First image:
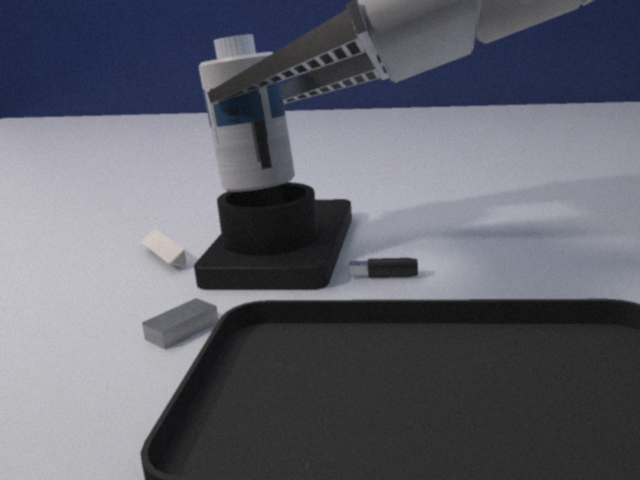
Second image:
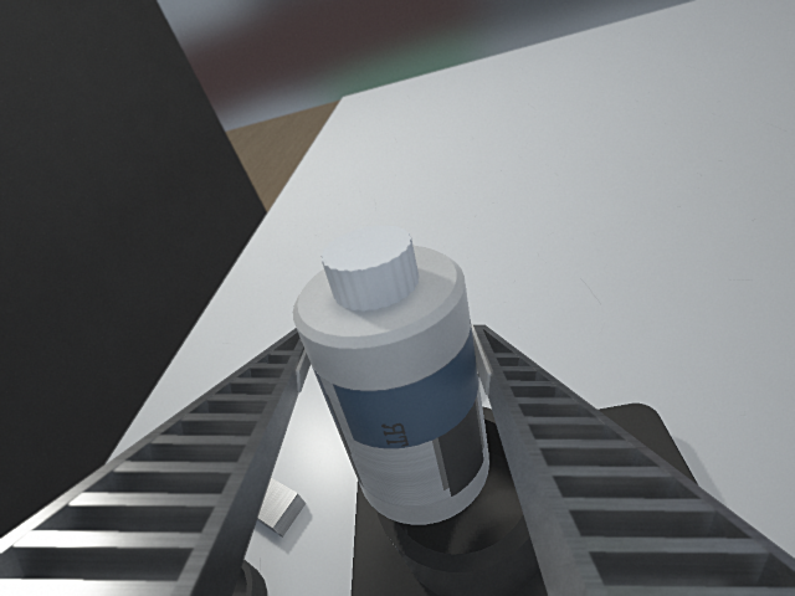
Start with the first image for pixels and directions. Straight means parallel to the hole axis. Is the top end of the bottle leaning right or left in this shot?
Left.
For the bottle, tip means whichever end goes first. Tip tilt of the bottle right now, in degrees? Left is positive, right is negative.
-4°
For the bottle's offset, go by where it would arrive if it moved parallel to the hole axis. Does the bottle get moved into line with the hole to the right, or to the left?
right
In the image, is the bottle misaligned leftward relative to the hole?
Yes
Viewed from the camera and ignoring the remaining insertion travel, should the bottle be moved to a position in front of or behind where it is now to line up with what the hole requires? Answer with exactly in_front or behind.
behind
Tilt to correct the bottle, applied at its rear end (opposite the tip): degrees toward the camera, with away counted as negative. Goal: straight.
6°
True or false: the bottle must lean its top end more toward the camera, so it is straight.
True
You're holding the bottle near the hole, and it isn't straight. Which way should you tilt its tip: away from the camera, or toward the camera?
away
